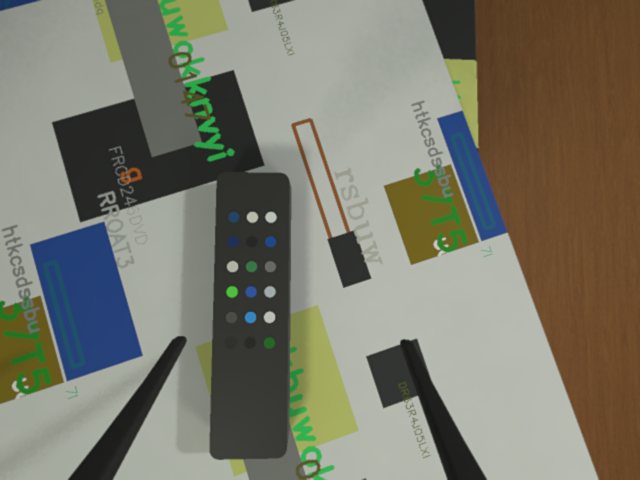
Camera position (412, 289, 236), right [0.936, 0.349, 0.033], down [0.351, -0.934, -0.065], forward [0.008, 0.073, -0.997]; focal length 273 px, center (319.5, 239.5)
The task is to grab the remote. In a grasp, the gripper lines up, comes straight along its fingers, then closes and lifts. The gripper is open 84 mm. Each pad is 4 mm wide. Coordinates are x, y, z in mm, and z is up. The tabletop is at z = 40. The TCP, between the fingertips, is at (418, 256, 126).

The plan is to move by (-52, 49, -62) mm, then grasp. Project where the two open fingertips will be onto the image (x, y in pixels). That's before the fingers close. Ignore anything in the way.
(184, 205) and (317, 209)

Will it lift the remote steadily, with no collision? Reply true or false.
false

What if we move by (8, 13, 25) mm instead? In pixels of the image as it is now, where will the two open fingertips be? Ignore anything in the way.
(190, 332) and (463, 336)

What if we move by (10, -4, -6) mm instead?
(212, 353) and (413, 355)

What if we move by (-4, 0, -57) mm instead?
(223, 308) and (363, 311)

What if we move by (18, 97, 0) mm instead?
(318, 129) and (515, 137)

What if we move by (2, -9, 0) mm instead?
(182, 364) and (398, 367)

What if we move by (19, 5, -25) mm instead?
(251, 328) and (423, 331)

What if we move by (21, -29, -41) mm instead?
(238, 383) and (394, 384)

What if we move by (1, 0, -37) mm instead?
(221, 318) and (379, 320)
